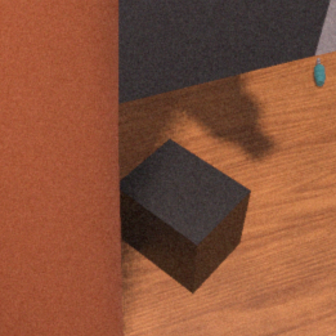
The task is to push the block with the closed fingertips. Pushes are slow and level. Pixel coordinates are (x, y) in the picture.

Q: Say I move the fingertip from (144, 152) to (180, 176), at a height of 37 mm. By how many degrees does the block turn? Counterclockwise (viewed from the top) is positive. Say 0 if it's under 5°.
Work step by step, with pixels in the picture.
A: In the picture, it goes mostly right.
The center of mass is at (181, 216).
The push's line passes above the center of mass.
Pushing right, above the center of mass, turns it clockwise.
Answer: -22
